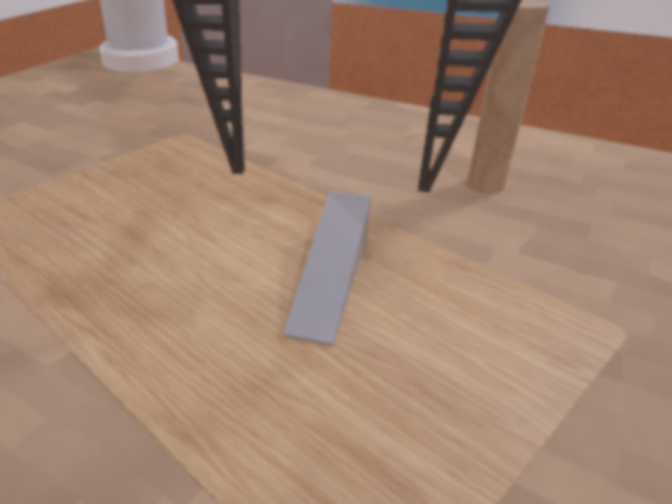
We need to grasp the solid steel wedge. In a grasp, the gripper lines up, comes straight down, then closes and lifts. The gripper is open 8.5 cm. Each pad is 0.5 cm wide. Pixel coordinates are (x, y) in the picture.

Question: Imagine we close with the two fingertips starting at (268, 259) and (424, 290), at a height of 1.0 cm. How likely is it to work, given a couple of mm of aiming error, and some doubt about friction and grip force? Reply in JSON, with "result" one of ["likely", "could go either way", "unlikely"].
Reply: {"result": "likely"}
